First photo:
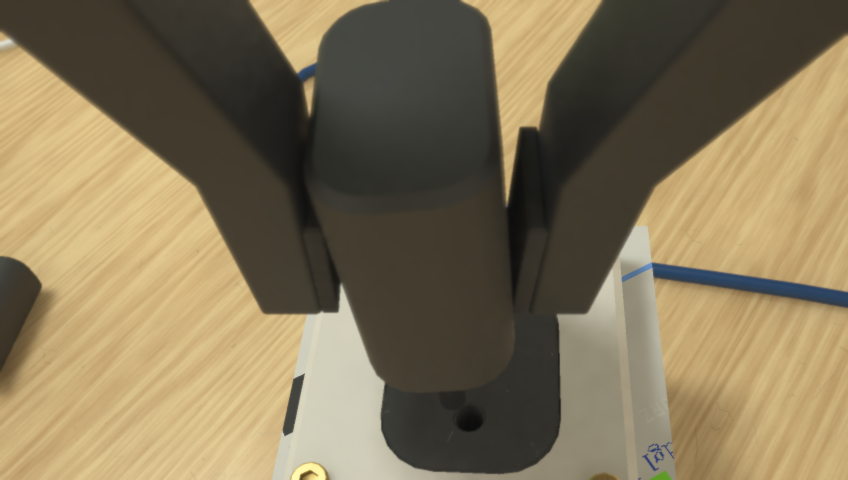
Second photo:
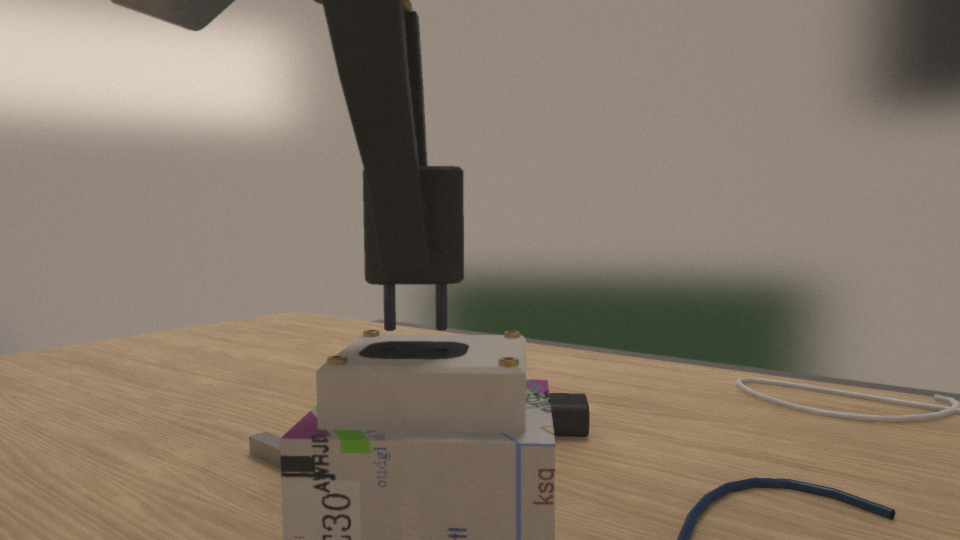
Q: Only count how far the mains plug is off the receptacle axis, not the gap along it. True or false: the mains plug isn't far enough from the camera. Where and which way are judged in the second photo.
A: False
